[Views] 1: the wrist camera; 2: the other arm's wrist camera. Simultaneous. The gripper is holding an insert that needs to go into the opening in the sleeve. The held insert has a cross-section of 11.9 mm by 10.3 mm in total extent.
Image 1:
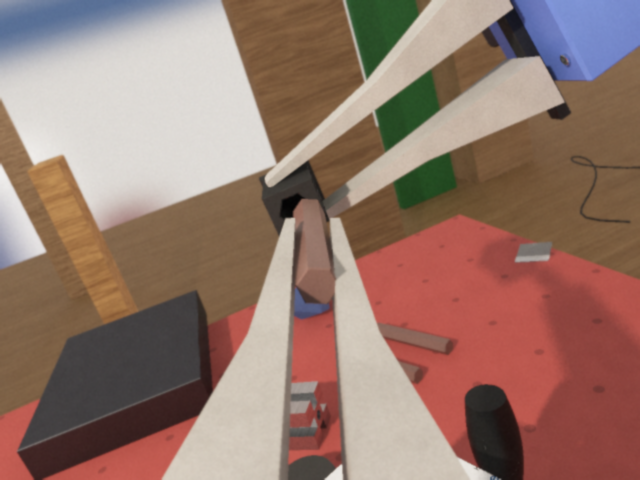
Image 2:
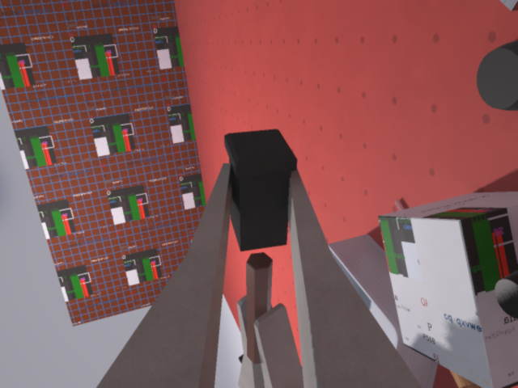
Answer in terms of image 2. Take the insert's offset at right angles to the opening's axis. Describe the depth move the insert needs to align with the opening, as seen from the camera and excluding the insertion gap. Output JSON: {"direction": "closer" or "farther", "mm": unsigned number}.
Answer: {"direction": "farther", "mm": 4.9}
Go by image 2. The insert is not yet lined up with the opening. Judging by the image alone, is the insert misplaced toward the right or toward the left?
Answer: Toward the right
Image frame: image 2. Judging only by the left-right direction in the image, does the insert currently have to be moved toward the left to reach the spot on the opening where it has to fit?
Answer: Yes
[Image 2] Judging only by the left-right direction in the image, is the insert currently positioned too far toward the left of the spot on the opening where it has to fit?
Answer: No
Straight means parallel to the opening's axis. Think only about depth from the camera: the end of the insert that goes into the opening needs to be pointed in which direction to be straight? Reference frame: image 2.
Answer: Away from the camera
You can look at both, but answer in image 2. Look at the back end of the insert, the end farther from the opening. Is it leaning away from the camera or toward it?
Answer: Away
